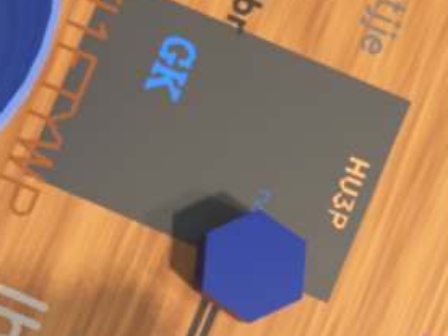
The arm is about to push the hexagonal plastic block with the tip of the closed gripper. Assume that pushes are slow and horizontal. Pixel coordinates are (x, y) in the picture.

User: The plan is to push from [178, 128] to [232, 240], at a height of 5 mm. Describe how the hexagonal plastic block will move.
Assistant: It slides along with almost no turn.
